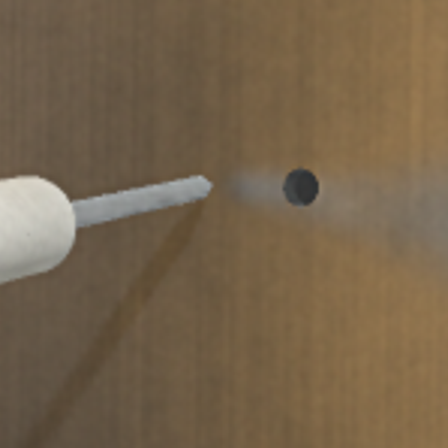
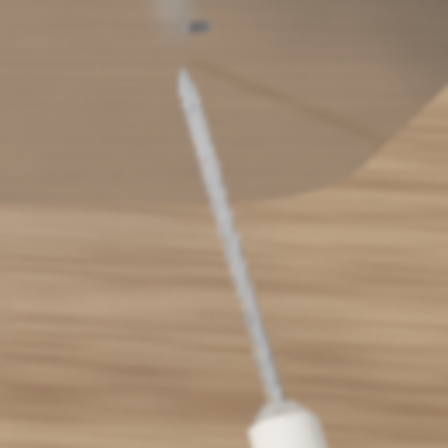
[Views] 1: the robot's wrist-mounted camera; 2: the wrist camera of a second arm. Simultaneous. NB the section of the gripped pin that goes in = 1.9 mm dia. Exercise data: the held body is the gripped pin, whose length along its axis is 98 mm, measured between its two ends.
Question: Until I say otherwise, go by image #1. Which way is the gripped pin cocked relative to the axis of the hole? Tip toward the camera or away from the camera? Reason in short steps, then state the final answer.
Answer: If it were straight, the gripped pin would be seen about 25° from end-on
It's seen about 19° from end-on
Its rear end leans 25 - 19 = 6° toward the camera, so its tip points away from the camera
So: Away
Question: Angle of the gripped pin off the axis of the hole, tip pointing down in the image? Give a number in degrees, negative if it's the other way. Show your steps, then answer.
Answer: Tip at (210, 185)
30 mm back along its center line: (75, 214)
If it were straight, that would be at (31, 182)
The difference has a component of 31.6 px down in the image
At about 13.91 px/mm, that's 31.6 / 13.91 = 2.3 mm
Its rear end leans asin(2.3 / 30) = 4° that way, so its tip points up in the image
So: -4
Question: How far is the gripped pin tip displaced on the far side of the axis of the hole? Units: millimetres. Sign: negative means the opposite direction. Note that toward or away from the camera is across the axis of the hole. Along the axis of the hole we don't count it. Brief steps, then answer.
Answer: Image #1: tip at (210, 185), hole at (300, 187)
Image #2: tip at (181, 68), hole at (197, 27)
Let g be the gap along the axis, d the offset away from image #1's camera, and s the offset downward in image #1
s ≈ -0.1 mm
In image #1 it looks 7.6 mm out along the axis: 0.39 g + 0.92 d = 7.6
In image #2 it looks 4.3 mm out along the axis: 0.91 g + 0.38 d + 0.14 s = 4.3
Solving: g = 1.6 mm, d = 7.6 mm
So: 7.6
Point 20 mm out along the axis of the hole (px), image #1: (197, 186)
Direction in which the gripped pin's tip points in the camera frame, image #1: [0.15, -0.10, 0.98]
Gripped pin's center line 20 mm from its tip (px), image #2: (229, 238)
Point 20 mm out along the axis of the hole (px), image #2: (229, 208)
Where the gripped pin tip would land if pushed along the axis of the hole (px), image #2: (179, 55)
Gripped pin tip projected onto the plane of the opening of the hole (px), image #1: (218, 185)
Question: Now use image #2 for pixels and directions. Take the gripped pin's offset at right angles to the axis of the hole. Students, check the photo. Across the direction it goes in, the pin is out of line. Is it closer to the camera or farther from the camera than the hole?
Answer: Farther
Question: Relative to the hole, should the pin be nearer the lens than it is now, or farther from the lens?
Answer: Nearer
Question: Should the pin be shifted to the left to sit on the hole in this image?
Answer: No
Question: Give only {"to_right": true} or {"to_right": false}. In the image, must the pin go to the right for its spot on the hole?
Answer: {"to_right": true}
